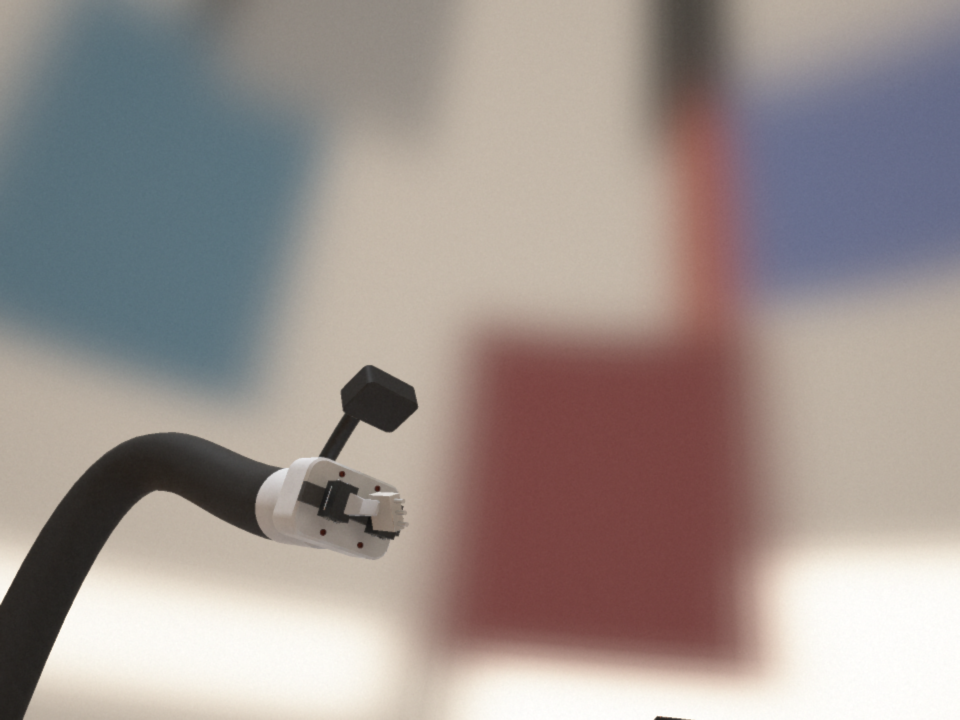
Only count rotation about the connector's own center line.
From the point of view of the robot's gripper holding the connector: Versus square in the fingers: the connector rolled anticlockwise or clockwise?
Clockwise
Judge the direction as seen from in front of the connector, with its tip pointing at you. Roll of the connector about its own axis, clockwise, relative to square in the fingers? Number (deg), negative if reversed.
-31
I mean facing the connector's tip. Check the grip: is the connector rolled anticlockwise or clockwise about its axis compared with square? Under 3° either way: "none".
Anticlockwise
